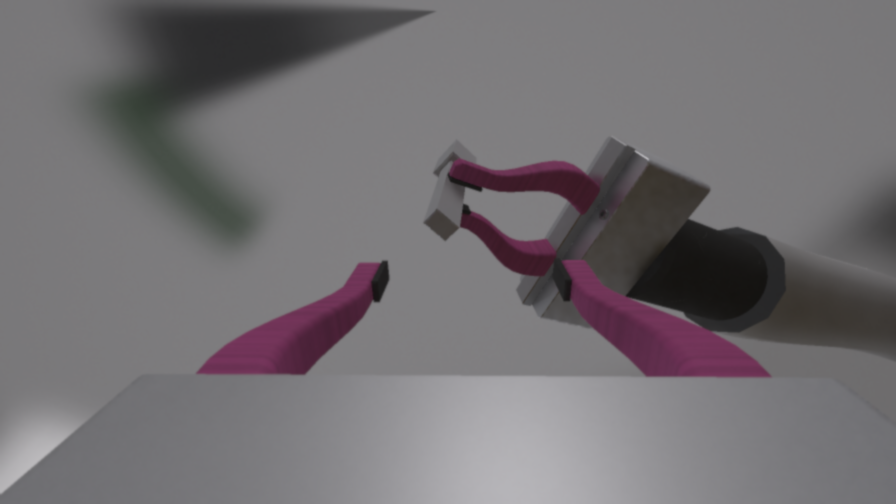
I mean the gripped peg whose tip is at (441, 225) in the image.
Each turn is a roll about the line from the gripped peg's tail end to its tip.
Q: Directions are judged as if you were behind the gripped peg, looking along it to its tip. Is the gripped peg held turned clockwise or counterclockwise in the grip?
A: Counterclockwise
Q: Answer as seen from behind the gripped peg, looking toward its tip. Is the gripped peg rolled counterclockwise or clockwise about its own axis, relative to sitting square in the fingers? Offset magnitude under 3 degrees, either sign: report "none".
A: Counterclockwise
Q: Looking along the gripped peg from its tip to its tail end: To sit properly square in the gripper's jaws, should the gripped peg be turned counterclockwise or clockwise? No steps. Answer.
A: Counterclockwise
